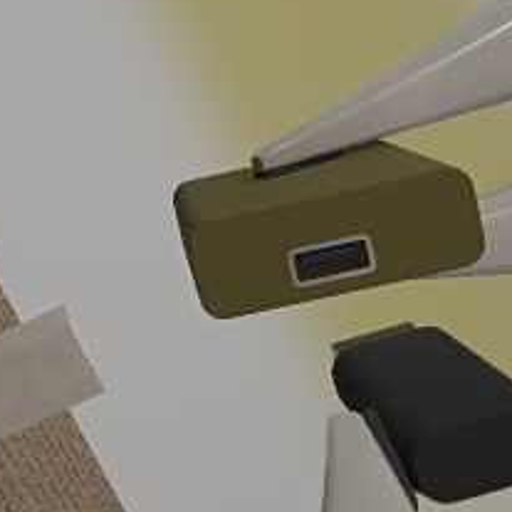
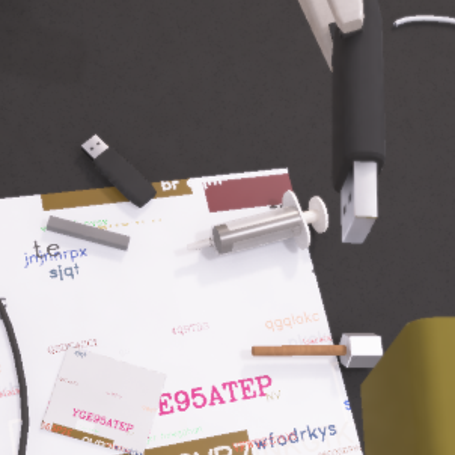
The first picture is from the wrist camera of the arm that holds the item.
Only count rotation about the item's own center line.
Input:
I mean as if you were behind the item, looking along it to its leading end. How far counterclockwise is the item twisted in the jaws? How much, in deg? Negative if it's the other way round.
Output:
14.7
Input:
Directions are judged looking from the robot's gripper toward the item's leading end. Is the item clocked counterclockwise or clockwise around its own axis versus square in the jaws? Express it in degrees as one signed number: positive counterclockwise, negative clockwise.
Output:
14.7
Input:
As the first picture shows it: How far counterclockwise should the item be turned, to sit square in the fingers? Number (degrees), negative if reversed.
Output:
-14.7
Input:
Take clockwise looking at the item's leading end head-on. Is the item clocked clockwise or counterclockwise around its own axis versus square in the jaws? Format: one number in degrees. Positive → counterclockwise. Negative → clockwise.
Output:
-14.7
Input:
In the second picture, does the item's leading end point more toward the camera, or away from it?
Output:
Toward
